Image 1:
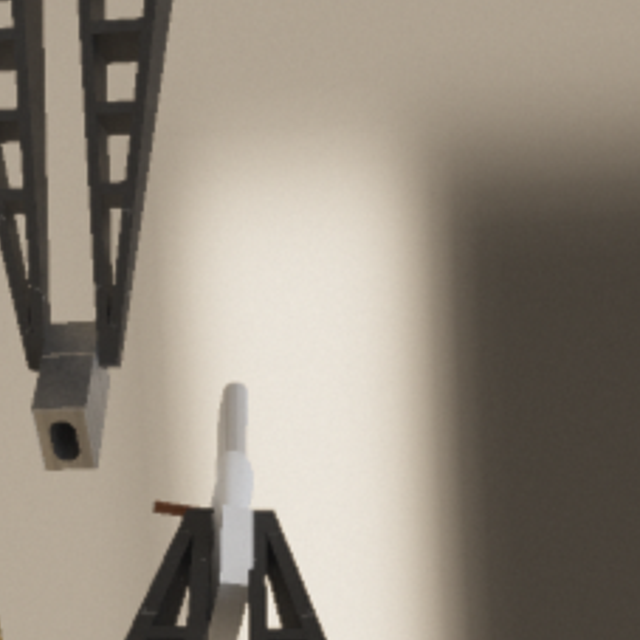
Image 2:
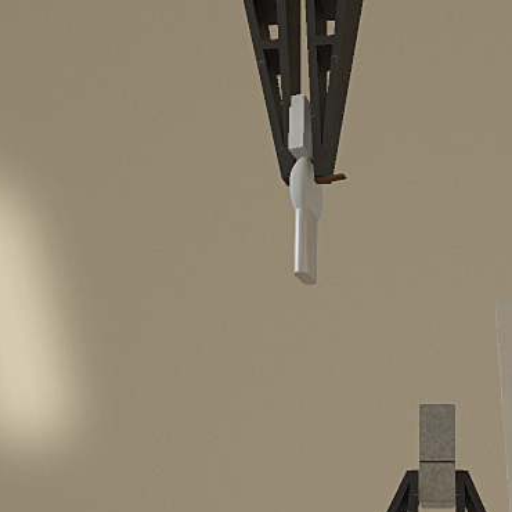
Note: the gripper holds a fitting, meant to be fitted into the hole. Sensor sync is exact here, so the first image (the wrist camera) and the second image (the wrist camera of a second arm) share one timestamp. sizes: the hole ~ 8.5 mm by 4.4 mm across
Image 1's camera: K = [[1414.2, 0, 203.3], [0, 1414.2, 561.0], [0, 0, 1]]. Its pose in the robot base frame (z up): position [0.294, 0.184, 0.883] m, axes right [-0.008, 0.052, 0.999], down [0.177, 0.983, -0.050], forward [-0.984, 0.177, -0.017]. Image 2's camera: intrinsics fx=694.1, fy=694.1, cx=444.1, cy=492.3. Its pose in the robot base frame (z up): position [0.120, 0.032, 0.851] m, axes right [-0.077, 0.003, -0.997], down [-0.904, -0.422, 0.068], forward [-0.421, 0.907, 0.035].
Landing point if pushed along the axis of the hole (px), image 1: [236, 301]

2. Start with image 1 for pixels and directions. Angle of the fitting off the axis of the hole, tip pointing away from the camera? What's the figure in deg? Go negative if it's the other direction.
1

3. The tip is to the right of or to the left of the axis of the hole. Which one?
Right

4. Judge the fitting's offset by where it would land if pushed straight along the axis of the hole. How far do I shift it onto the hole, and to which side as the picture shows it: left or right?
24 mm to the left
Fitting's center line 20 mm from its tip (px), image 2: [306, 196]
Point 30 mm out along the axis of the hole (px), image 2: [437, 301]

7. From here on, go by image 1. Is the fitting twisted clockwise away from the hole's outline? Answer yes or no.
Yes

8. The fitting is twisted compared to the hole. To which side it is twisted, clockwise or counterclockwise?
Clockwise
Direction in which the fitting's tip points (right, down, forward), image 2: [0.01, 0.99, -0.14]

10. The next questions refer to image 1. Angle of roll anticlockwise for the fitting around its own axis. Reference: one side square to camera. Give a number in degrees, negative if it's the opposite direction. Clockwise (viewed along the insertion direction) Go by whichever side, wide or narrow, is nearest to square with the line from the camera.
-9
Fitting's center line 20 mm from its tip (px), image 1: [230, 498]
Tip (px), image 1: [232, 402]
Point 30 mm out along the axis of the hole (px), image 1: [42, 571]
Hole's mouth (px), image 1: [64, 441]
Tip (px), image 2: [305, 278]

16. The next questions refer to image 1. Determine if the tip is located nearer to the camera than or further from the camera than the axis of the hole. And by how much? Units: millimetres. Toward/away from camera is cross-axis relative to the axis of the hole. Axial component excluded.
31 mm nearer

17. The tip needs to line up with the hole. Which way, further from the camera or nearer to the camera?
Further
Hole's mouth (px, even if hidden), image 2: [437, 410]
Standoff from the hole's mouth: 24 mm
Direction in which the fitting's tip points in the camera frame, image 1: [0.03, -0.68, 0.73]
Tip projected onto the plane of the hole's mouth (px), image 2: [301, 379]

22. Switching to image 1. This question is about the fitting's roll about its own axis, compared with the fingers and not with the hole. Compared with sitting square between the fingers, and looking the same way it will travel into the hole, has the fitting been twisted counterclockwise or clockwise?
clockwise

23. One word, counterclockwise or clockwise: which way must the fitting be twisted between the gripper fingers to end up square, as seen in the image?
counterclockwise
